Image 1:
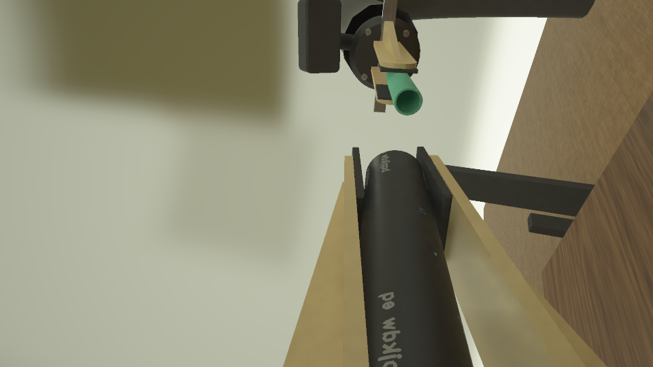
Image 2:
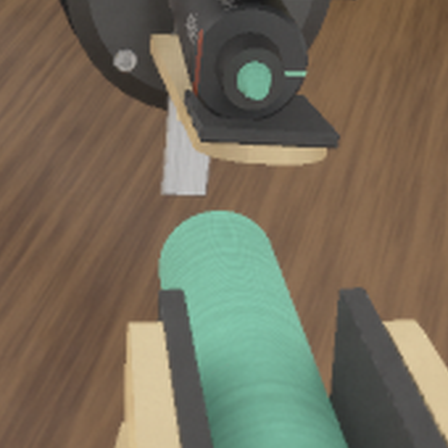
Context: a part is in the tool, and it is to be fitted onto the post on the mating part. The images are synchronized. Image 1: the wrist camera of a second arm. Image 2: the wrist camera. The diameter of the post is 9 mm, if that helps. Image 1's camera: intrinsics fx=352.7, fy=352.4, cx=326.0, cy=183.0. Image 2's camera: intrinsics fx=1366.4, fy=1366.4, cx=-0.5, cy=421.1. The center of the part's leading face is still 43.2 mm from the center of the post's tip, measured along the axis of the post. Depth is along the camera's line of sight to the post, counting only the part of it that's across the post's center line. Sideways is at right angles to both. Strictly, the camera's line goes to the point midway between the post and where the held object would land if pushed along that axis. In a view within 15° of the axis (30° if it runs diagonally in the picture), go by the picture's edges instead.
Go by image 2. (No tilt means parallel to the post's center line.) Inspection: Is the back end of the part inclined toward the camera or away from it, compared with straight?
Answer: The back end is inclined 2° toward the camera.
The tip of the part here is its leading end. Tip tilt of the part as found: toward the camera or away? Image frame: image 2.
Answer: As found, the tip is tilted 2° away from the camera.
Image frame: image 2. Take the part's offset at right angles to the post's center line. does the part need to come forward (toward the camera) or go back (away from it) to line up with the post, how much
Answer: forward, 3 mm
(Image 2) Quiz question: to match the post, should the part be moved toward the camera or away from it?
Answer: Toward it
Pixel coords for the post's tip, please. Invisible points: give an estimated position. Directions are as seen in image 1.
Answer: [392, 159]
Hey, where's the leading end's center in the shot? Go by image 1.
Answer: [408, 101]
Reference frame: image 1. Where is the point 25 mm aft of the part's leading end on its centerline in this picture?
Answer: [402, 89]
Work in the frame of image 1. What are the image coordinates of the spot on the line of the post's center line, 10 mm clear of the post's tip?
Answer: [391, 148]
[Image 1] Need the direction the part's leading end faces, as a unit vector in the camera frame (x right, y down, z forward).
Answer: [-0.09, 0.45, -0.89]
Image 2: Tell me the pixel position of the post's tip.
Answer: [258, 89]
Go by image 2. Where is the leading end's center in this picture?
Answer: [215, 264]
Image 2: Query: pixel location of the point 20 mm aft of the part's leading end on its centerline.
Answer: [235, 339]
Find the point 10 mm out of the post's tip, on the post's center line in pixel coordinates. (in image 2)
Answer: [267, 110]
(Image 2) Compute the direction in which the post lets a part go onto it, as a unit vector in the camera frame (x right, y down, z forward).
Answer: [0.05, -0.48, 0.88]
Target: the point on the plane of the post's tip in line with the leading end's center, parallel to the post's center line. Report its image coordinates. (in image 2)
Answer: [188, 140]
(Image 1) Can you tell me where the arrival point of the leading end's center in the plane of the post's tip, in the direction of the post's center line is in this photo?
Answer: [418, 135]
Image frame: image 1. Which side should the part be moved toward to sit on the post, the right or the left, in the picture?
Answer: left
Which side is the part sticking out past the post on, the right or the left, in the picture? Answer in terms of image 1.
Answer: right
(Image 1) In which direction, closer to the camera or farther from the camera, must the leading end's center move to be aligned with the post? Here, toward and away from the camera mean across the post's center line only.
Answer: farther
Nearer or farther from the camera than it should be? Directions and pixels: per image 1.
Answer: nearer
